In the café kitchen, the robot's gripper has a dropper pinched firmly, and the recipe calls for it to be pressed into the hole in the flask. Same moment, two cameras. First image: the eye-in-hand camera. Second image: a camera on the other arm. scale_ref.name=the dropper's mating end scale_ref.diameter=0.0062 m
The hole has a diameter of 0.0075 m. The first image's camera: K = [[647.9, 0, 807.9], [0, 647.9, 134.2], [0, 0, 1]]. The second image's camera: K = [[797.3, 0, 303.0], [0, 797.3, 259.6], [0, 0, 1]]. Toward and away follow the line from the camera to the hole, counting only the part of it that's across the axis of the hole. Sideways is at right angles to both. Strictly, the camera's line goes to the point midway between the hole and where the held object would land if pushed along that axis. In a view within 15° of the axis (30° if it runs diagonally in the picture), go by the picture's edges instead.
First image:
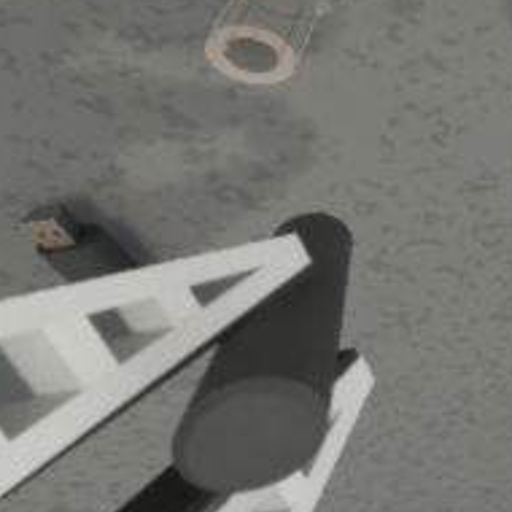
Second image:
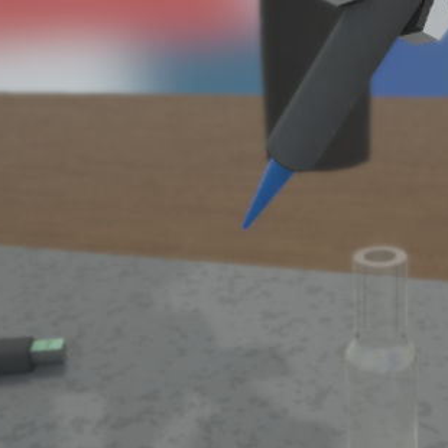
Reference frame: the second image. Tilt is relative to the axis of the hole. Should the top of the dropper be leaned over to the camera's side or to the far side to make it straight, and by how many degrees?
To the far side, 14 degrees.

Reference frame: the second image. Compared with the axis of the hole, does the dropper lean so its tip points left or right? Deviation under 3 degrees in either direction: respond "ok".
left

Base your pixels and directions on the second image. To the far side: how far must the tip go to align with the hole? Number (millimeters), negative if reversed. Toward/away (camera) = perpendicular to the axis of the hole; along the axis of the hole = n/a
4.8

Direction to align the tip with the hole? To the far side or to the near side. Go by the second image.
far side
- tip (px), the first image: [321, 213]
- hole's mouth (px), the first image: [251, 55]
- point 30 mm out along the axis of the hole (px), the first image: [189, 182]
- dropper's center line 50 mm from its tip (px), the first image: [292, 311]
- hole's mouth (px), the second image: [380, 256]
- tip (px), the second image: [244, 227]
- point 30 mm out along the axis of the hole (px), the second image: [378, 126]
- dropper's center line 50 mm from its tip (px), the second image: [365, 33]
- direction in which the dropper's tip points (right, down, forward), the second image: [-0.49, 0.70, 0.51]
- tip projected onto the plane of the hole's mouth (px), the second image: [247, 270]
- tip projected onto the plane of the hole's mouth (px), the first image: [332, 176]
